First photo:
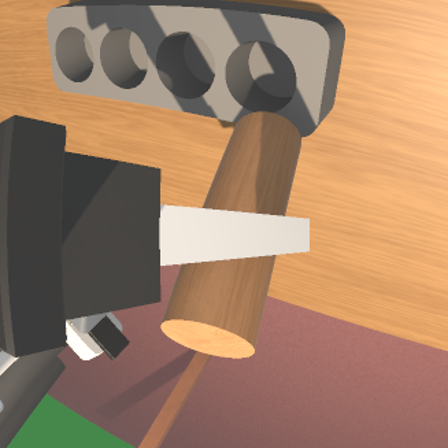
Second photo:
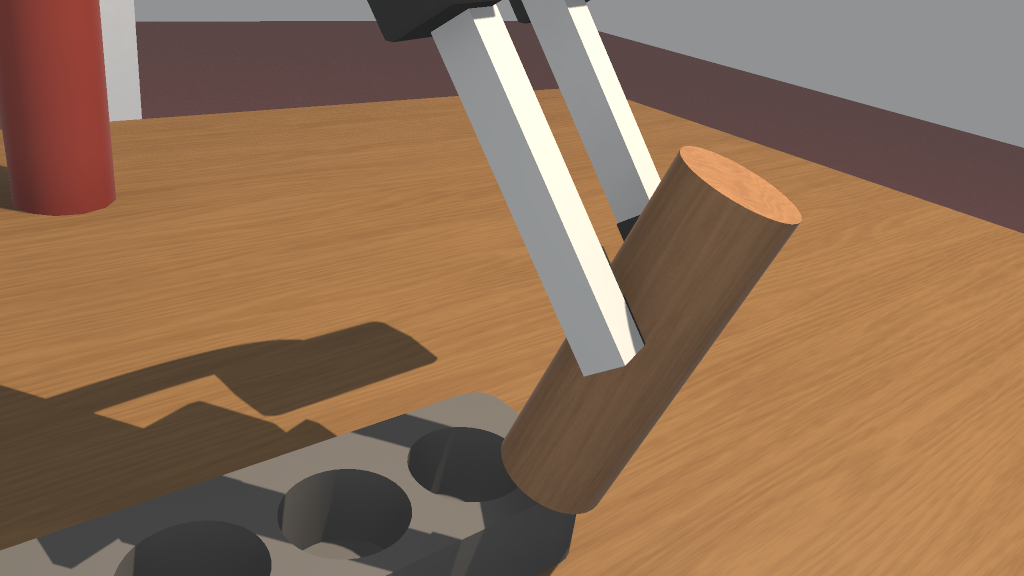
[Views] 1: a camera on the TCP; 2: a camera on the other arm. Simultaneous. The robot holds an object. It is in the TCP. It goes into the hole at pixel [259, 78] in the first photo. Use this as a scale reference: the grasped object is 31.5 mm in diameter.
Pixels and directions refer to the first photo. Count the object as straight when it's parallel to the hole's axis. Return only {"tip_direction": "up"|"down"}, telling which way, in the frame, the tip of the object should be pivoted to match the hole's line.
{"tip_direction": "down"}

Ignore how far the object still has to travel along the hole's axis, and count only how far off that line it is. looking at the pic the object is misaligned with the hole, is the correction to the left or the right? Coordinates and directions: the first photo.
to the left

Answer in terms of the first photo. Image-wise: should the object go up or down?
Up

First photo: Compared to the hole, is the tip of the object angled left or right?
Left.

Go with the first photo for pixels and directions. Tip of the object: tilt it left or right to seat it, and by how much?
Right by 9°
